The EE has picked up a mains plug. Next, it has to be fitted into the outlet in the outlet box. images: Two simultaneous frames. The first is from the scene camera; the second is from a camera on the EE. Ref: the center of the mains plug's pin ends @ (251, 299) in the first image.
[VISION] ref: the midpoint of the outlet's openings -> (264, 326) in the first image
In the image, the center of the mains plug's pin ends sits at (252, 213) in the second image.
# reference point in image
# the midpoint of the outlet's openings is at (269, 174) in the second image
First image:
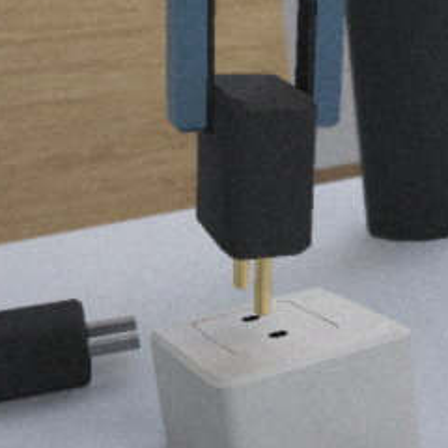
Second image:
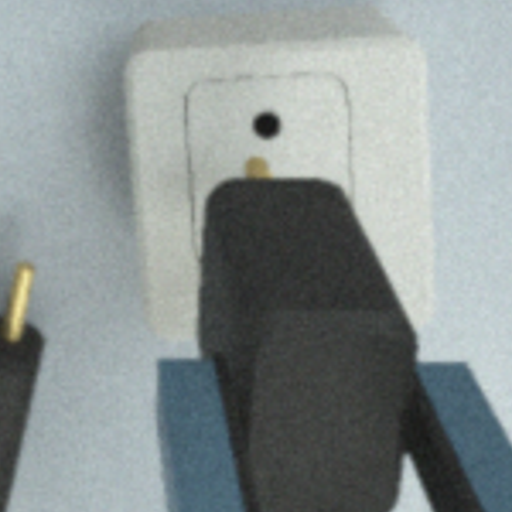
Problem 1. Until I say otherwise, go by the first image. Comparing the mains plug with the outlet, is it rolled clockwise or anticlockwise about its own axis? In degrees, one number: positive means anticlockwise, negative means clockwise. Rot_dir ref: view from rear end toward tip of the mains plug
-6
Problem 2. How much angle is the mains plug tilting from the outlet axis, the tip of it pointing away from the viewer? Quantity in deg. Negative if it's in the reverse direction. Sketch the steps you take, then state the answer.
If it were straight, the mains plug would be seen about 74° from end-on
It's seen about 67° from end-on
Its rear end leans 74 - 67 = 7° toward the viewer, so its tip points away from the viewer
Answer: 7
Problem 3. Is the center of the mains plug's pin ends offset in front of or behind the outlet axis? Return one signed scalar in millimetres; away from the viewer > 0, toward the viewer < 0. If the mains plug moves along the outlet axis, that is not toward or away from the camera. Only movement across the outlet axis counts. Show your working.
The first image: tip at (251, 299), outlet at (264, 326)
The second image: tip at (252, 213), outlet at (269, 174)
Let g be the gap along the axis, d the offset away from the first image's camera, and s the offset to the right in the first image
s ≈ -2.5 mm
In the first image it looks 7.6 mm out along the axis: 0.95 g + 0.31 d = 7.6
In the second image it looks 6.1 mm out along the axis: 0.32 g - 0.81 d + 0.5 s = 6.1
Solving: g = 9.7 mm, d = -5.2 mm
Answer: -5.2
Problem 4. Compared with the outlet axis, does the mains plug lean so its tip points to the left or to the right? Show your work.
Tip at (251, 299)
50 mm back along its center line: (255, 119)
If it were straight, that would be at (227, 116)
The difference has a component of 27.2 px to the right
At about 3.95 px/mm, that's 27.2 / 3.95 = 6.9 mm
Its rear end leans asin(6.9 / 50) = 8° that way, so its tip points to the left
Answer: left
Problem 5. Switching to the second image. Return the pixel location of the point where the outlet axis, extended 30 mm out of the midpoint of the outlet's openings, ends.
(285, 231)
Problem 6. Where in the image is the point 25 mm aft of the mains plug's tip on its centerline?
(277, 289)
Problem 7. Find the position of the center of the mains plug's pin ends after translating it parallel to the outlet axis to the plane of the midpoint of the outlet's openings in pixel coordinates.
(248, 195)
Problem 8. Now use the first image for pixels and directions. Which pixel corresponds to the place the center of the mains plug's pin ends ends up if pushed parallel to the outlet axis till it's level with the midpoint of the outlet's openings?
(255, 333)
